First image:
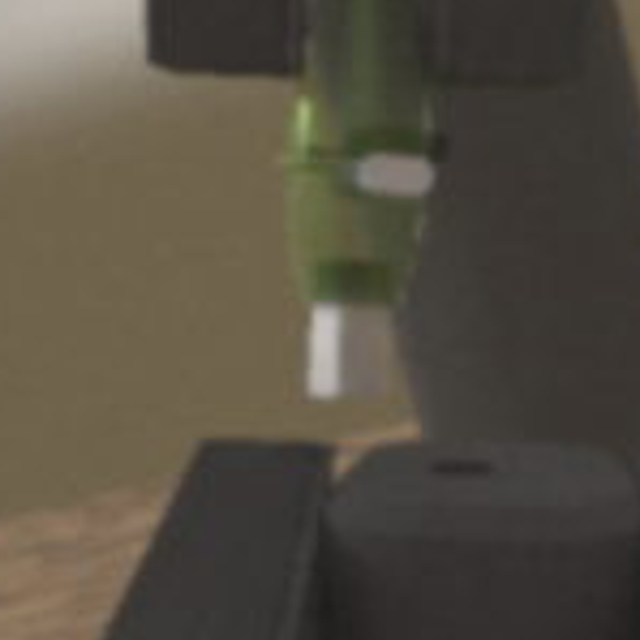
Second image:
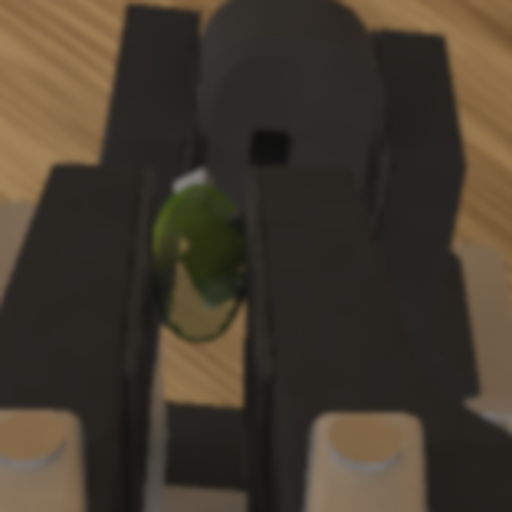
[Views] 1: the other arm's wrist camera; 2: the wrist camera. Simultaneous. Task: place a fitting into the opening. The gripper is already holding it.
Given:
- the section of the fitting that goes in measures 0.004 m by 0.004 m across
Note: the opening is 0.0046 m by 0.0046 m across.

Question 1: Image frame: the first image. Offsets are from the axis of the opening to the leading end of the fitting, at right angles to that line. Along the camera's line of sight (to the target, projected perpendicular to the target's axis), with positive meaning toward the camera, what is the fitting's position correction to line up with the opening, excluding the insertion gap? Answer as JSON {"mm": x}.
{"mm": -2.6}
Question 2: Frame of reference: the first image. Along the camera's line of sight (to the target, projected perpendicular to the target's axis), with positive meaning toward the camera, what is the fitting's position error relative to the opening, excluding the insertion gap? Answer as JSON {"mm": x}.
{"mm": 2.6}
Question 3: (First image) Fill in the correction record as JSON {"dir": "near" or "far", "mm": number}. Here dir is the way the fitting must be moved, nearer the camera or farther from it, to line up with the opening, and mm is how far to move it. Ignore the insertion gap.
{"dir": "far", "mm": 2.6}
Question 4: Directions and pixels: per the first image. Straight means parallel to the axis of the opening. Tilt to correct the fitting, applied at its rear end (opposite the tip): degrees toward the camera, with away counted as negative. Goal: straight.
7°
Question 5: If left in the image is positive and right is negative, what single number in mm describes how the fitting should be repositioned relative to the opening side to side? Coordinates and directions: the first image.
-7.8 mm
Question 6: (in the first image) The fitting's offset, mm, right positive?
-7.8 mm
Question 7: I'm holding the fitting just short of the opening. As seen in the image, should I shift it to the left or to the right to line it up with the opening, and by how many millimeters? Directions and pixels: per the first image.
To the right, 7.8 mm
